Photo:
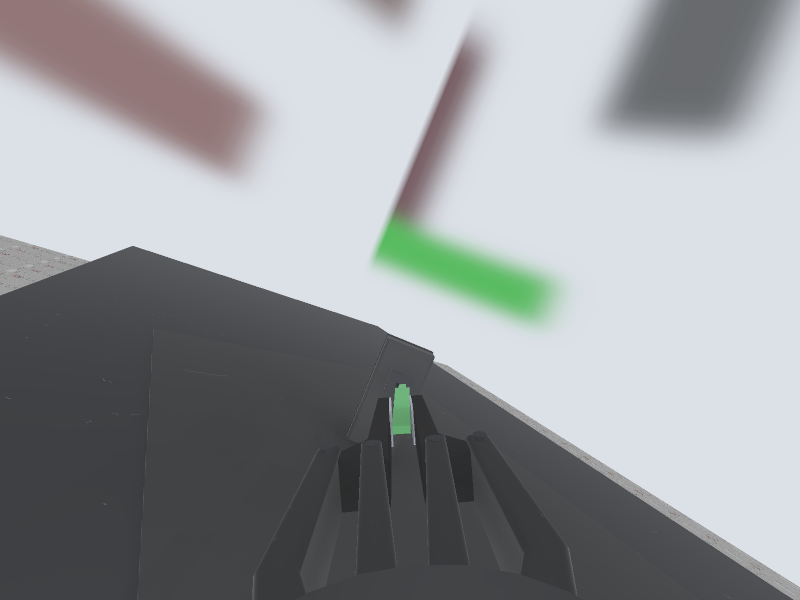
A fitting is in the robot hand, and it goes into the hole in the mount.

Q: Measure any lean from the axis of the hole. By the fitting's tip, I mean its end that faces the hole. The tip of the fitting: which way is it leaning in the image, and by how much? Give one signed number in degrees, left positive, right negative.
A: -2°

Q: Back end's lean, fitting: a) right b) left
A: b

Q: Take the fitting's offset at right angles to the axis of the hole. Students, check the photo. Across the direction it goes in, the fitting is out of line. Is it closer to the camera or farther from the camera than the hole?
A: Closer

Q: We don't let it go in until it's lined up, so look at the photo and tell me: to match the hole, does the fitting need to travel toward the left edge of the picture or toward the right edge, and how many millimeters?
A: Toward the left edge, 2 mm

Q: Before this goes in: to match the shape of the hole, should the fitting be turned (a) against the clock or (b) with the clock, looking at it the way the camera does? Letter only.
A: b

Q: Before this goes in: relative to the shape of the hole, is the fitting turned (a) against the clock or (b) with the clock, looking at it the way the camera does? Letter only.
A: a
